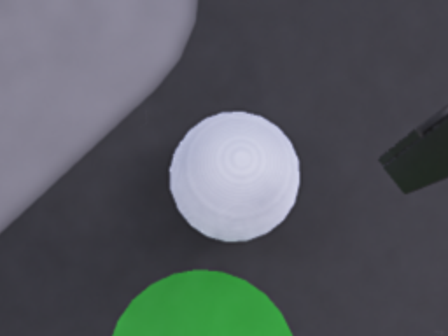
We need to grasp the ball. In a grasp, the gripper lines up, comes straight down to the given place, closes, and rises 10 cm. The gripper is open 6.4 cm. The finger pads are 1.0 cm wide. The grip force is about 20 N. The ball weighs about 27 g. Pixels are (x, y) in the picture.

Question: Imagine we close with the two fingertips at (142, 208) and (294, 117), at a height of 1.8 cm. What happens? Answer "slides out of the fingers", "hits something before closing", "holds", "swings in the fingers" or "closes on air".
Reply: holds
